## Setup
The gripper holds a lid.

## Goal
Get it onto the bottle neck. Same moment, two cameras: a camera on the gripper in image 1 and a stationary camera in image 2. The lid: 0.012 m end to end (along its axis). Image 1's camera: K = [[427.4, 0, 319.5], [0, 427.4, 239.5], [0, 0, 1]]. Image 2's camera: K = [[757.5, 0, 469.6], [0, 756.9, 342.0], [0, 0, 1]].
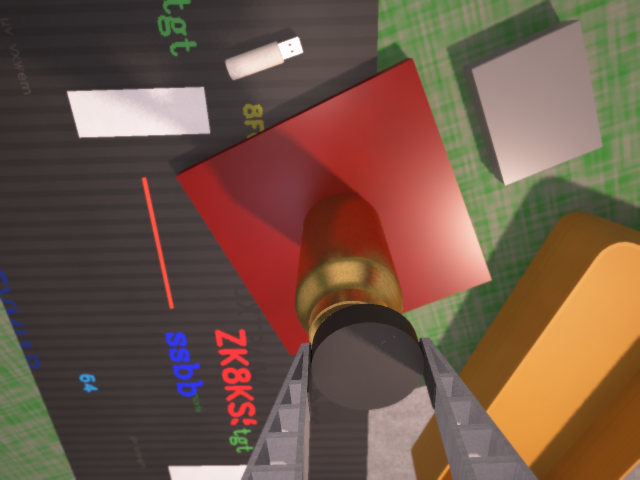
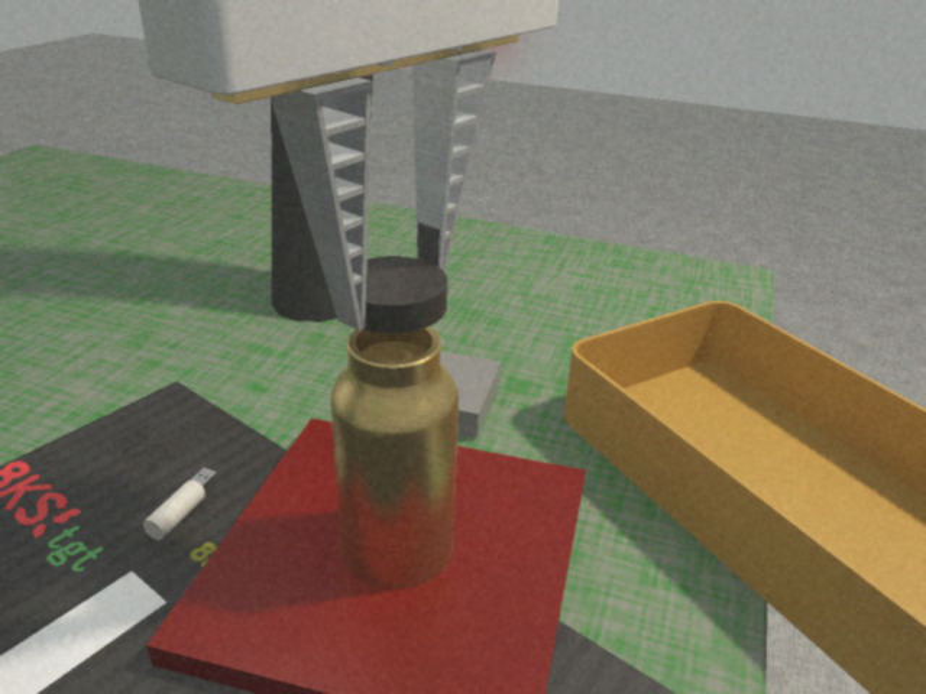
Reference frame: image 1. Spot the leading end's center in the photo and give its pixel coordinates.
(364, 347)

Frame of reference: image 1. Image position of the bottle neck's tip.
(351, 338)

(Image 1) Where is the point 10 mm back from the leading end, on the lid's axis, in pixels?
(367, 365)

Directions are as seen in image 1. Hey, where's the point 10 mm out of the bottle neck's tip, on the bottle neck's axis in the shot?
(353, 353)

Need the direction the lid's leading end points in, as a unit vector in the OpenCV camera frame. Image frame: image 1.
[0.01, -0.43, 0.90]

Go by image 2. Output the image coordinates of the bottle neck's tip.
(394, 340)

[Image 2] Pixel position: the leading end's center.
(393, 306)

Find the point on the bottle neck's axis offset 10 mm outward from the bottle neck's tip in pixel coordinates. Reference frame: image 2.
(393, 317)

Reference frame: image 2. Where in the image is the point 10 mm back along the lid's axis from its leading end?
(393, 283)

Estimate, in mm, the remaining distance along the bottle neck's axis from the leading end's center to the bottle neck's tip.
11 mm

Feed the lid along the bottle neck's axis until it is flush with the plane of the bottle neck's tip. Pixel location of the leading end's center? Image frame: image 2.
(393, 332)

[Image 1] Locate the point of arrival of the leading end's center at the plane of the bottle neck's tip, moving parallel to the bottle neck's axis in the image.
(362, 329)

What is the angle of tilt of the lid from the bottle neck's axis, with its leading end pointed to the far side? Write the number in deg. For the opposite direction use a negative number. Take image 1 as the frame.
0

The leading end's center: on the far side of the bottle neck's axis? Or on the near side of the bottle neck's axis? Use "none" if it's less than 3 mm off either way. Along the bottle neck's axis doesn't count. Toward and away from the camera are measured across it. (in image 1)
near side

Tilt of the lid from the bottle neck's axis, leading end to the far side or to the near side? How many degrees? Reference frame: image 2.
0 degrees
